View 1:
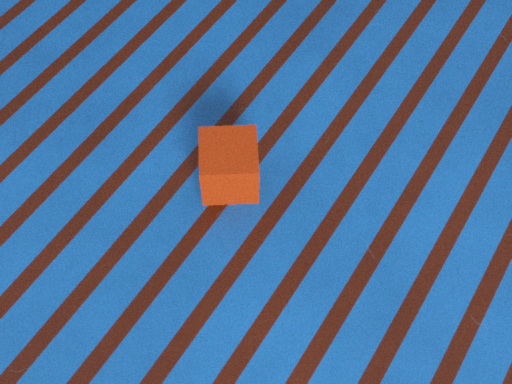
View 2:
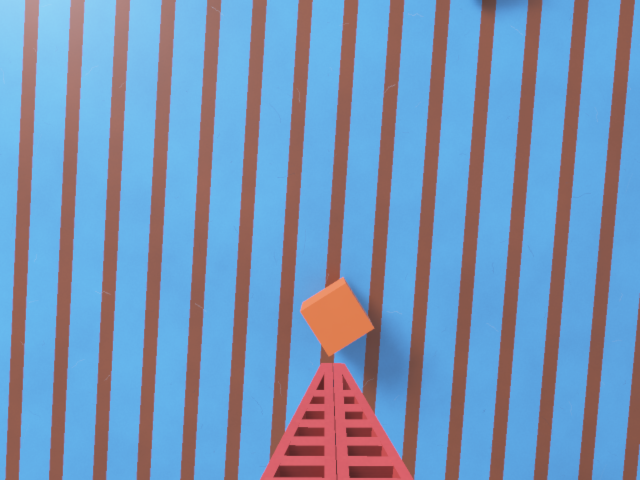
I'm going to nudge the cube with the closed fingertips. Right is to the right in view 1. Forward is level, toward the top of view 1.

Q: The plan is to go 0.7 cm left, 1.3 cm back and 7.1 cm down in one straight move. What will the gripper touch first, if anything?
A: Nothing
